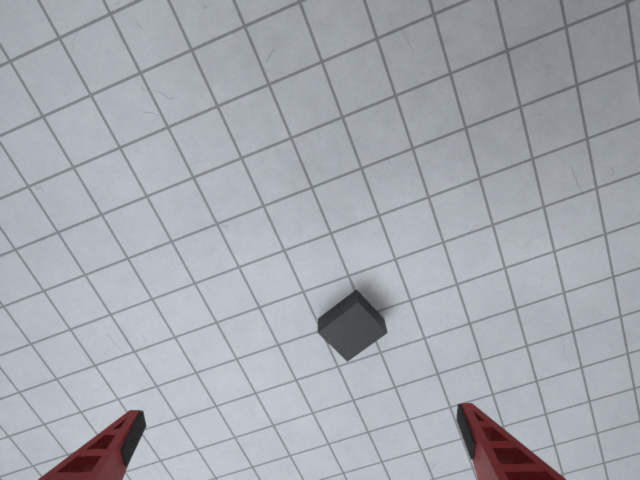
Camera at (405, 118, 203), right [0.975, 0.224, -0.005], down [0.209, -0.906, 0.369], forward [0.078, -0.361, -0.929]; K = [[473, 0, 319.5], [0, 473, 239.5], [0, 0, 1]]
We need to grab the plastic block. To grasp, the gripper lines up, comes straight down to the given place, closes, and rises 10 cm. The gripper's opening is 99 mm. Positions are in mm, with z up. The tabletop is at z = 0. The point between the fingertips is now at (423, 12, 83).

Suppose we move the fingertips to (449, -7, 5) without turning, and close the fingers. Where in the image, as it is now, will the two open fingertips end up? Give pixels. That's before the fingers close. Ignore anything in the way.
(250, 344) and (452, 339)

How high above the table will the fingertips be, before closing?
5 mm

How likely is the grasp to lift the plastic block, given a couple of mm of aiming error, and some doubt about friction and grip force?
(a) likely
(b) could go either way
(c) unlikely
c
